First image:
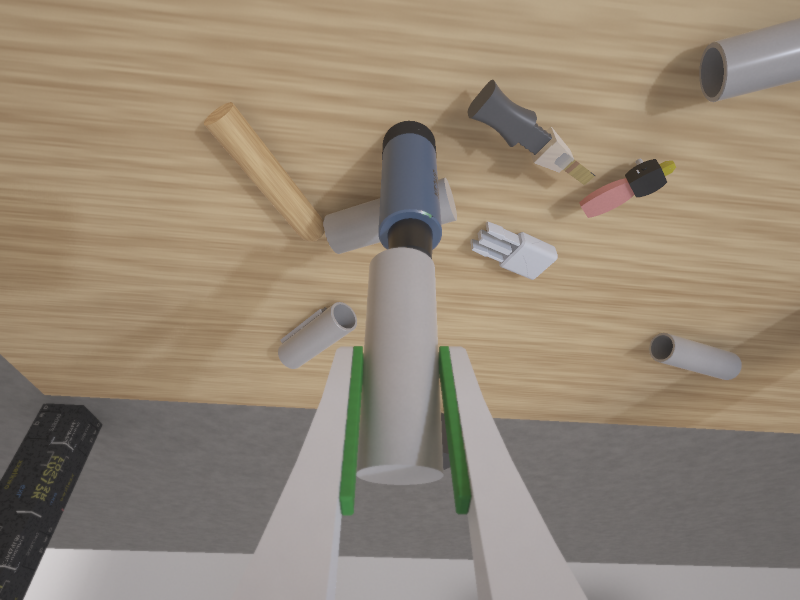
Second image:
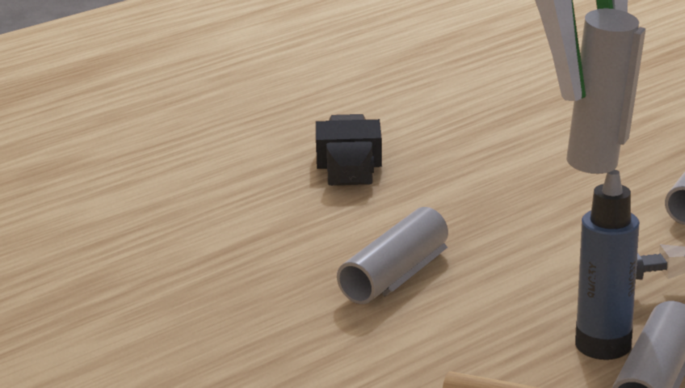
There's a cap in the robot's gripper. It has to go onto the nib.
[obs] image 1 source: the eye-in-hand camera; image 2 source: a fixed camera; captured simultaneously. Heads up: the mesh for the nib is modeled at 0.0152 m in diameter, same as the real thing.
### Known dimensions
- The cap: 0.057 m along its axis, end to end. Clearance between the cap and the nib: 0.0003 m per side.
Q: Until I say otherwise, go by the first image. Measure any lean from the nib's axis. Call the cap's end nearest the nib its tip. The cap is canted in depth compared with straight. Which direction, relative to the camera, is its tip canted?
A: Toward the camera
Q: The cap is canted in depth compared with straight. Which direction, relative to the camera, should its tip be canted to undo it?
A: Away from the camera
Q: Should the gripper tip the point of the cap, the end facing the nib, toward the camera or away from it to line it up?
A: Away from it
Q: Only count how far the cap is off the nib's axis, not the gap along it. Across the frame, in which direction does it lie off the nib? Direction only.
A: left
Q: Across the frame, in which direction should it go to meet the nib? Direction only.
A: right
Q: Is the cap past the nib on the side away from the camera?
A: No
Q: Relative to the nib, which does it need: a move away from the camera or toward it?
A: away
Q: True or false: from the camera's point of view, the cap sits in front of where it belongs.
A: True
